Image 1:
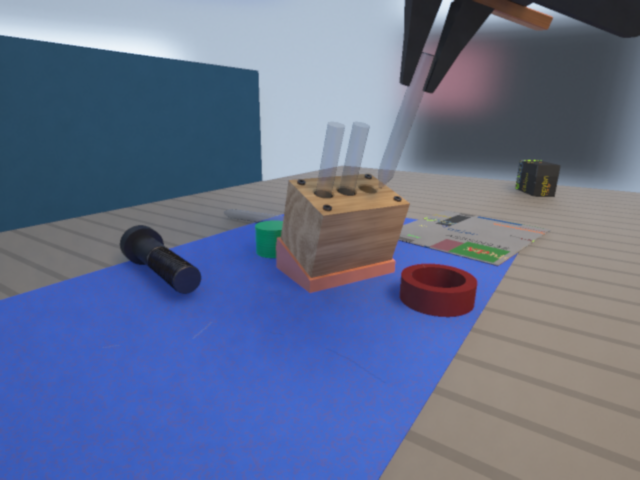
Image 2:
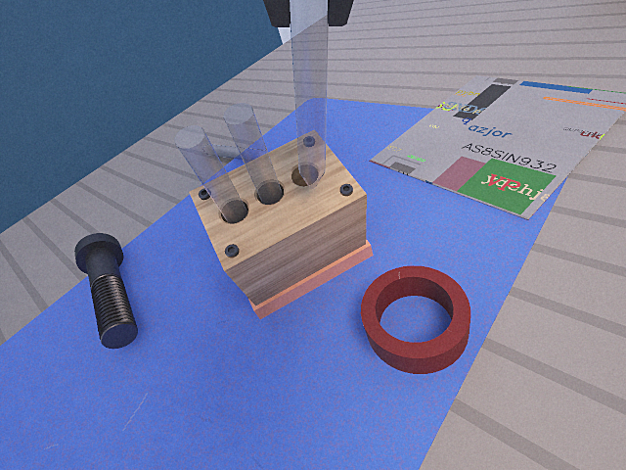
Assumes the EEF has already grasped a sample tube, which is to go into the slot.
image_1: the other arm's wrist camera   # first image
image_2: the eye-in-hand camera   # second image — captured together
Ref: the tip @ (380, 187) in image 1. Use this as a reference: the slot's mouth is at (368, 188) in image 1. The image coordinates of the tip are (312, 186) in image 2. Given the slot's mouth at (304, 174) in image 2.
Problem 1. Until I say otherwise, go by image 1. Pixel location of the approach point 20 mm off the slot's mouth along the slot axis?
(376, 157)
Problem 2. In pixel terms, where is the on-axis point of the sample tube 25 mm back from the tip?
(395, 145)
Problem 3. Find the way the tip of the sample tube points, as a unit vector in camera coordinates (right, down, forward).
[-0.27, 0.88, 0.40]
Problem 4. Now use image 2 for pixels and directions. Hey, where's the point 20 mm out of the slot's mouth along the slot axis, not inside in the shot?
(296, 137)
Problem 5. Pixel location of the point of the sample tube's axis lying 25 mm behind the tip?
(311, 128)
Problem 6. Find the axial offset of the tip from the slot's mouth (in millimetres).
7 mm
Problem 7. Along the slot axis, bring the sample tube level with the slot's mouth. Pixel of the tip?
(314, 198)
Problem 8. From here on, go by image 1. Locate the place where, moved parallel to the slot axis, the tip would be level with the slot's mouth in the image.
(377, 198)
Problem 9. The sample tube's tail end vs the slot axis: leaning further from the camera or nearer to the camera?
Further
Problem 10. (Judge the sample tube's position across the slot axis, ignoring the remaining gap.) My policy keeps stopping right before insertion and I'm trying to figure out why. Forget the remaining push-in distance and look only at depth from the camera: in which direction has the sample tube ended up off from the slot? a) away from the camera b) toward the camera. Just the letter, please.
b
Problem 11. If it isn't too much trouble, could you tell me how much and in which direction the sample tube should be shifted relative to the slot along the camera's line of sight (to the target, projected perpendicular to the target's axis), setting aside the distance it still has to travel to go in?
11 mm away from the camera
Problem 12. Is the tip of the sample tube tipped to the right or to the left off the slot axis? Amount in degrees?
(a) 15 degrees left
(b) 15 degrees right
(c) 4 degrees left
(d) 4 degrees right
c
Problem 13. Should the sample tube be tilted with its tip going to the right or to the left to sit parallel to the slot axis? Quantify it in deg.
Right, 4 degrees
